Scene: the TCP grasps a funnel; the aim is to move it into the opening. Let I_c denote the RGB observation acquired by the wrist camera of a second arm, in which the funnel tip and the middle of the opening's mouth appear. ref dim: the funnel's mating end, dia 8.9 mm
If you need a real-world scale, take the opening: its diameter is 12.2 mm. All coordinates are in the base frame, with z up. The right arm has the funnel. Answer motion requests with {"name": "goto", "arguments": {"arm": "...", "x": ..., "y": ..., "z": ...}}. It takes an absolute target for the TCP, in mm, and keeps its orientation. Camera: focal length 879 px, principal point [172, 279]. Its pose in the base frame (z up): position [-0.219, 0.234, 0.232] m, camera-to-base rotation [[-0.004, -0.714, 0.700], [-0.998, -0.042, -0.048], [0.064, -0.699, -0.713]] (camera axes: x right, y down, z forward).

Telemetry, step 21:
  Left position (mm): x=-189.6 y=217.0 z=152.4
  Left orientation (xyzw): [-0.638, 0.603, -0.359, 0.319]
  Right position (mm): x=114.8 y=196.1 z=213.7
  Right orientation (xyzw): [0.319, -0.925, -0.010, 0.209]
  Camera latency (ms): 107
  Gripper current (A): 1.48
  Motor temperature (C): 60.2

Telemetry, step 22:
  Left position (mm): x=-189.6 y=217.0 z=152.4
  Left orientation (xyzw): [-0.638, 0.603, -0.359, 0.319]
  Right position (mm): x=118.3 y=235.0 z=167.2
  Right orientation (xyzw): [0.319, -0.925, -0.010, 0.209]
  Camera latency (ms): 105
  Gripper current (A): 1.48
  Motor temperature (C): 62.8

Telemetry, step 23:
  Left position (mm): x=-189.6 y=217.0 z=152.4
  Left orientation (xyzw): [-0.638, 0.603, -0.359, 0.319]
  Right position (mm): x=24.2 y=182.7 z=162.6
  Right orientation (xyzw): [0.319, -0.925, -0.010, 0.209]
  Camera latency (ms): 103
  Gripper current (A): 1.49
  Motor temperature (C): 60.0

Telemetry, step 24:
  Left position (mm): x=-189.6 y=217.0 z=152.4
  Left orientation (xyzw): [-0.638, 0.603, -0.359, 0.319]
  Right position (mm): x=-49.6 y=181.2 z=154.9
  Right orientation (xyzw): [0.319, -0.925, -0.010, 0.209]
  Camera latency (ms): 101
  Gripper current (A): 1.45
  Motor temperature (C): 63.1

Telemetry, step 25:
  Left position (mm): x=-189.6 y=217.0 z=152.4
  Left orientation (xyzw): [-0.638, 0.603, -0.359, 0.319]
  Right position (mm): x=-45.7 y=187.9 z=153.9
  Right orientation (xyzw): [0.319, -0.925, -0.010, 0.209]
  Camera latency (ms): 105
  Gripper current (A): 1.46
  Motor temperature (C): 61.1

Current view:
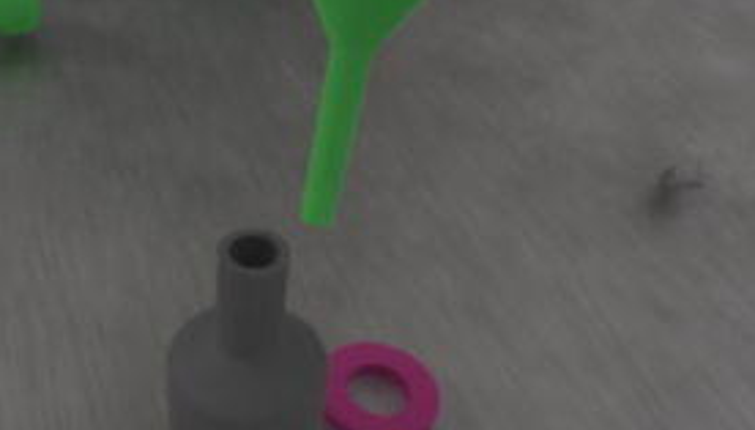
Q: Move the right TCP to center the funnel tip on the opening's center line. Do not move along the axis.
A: {"name": "goto", "arguments": {"arm": "right", "x": -46.0, "y": 201.9, "z": 152.7}}

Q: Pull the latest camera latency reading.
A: 105 ms

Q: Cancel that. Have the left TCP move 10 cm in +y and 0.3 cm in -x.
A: {"name": "goto", "arguments": {"arm": "left", "x": -192.6, "y": 317.0, "z": 152.4}}
